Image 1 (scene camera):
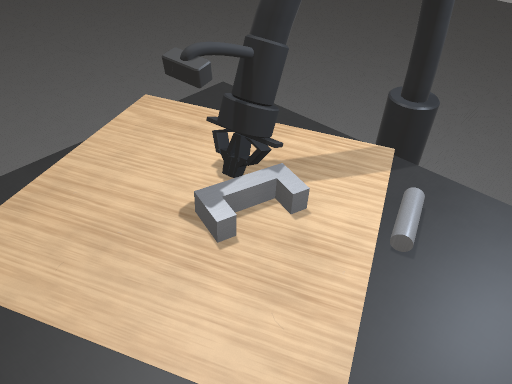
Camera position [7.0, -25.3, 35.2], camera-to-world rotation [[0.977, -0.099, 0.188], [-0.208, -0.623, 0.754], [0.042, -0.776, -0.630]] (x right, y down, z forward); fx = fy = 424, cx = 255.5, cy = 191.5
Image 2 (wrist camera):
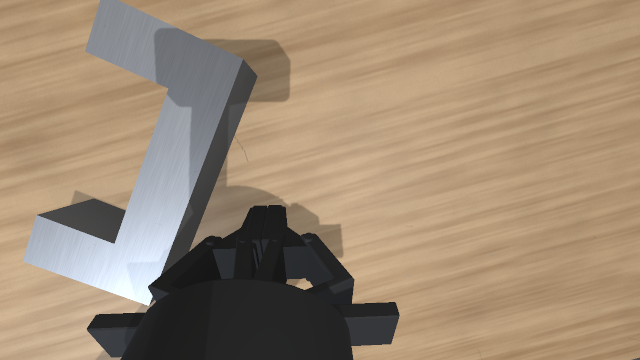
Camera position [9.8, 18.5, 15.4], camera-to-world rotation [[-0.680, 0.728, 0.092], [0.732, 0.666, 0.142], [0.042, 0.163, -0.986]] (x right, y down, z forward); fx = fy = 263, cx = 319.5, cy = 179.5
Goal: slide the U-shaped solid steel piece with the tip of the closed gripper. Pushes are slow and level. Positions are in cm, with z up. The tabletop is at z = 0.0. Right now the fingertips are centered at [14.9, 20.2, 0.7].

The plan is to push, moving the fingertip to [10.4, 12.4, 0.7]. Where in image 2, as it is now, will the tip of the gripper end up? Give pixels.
[213, 64]

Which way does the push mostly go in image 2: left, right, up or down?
up

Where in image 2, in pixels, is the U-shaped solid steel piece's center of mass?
[163, 166]

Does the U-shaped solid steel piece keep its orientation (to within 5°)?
No.

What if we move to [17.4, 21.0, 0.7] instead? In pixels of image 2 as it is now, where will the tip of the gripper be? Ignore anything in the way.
[252, 260]

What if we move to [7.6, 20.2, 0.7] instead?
[357, 128]

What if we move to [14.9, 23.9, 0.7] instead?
[316, 262]
